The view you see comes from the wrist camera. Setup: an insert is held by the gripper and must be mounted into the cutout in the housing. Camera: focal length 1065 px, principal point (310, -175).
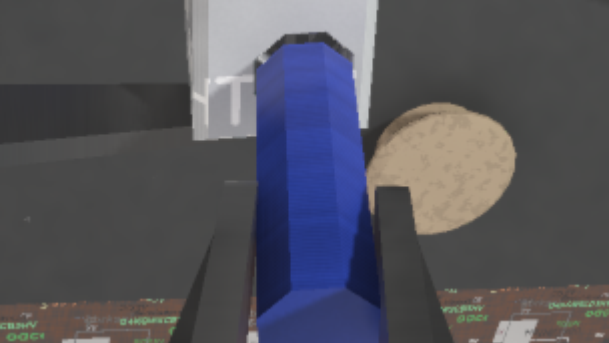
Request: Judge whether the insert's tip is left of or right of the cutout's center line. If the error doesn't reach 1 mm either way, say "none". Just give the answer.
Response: none
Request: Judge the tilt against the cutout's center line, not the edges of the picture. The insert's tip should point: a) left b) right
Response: a
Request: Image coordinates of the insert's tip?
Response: (305, 81)
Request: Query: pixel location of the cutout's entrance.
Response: (303, 73)
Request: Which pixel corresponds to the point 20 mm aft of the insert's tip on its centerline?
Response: (310, 169)
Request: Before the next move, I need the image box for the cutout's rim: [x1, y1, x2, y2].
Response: [255, 34, 351, 112]
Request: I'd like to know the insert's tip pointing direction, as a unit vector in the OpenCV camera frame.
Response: [-0.04, -0.44, 0.90]
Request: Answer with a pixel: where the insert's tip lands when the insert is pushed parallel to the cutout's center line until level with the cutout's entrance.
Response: (303, 73)
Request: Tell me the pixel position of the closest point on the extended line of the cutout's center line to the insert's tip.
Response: (305, 81)
